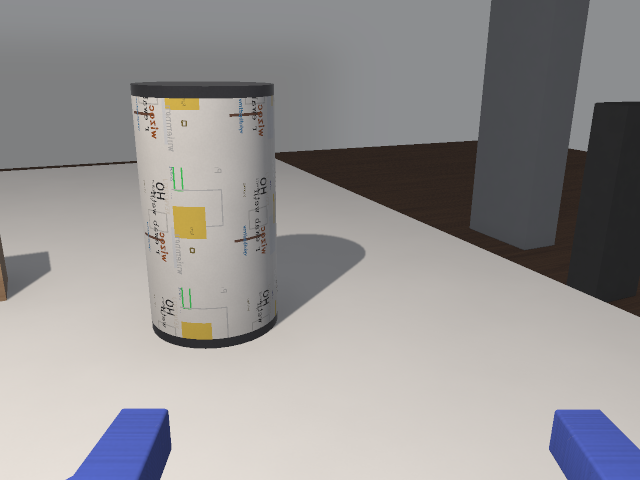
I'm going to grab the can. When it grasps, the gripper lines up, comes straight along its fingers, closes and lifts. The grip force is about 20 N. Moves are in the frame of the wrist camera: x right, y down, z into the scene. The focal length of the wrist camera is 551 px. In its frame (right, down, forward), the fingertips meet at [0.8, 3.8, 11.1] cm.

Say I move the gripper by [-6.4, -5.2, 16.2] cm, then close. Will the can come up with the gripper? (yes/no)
yes
